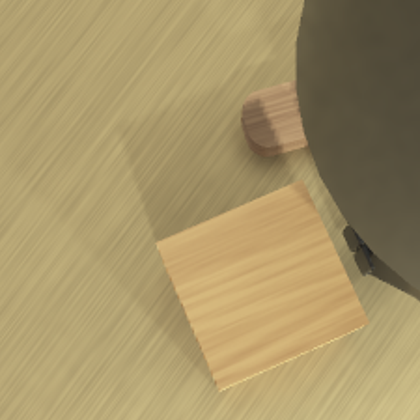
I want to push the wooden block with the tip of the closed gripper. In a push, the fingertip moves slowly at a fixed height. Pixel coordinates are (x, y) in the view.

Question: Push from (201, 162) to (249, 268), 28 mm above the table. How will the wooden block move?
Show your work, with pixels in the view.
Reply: In the view, it goes mostly down.
The center of mass is at (258, 292).
The push's line passes through the center of mass.
Pushing down, through the center of mass, slides it with almost no turn.
Answer: It slides along with almost no turn.
